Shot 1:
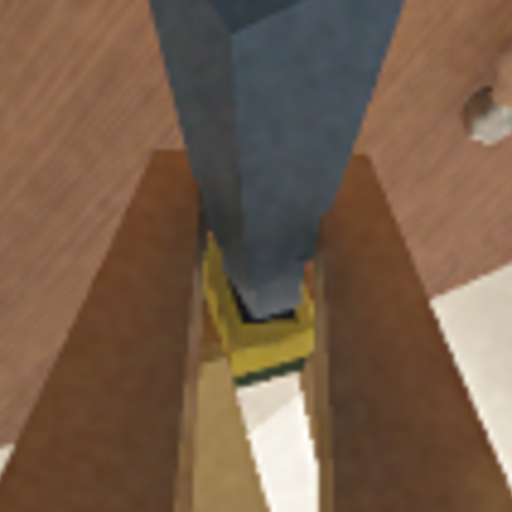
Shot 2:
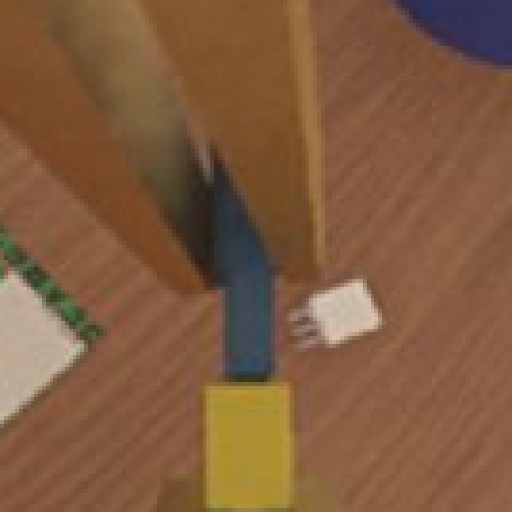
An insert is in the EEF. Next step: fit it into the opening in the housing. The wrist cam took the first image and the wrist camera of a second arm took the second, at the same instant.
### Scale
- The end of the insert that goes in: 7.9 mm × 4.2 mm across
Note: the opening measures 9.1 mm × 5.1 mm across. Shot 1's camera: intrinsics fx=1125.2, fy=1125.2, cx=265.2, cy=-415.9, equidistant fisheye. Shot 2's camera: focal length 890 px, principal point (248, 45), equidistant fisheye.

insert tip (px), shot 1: (258, 285)
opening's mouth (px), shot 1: (257, 285)
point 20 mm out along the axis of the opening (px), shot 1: (265, 228)
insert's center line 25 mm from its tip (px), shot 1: (260, 190)
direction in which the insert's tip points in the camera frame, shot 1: [-0.01, 0.80, 0.60]
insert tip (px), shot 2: (248, 384)
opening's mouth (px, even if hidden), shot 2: (248, 393)
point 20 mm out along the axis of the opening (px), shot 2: (248, 222)
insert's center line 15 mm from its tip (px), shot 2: (247, 258)
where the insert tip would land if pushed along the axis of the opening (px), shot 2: (248, 392)
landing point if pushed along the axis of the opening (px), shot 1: (258, 287)

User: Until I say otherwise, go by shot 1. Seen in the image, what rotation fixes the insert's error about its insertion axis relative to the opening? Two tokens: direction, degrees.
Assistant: clockwise 13

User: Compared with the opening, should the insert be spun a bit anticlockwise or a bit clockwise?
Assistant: clockwise

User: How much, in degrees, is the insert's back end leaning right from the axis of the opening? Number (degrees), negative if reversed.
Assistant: -1

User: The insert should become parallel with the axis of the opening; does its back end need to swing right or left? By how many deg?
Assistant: 1 degree right

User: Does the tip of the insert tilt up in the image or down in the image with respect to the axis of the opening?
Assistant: down

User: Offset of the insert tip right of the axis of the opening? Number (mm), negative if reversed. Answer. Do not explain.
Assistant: 0.1

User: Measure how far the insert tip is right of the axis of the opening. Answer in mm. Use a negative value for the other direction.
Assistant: 0.1
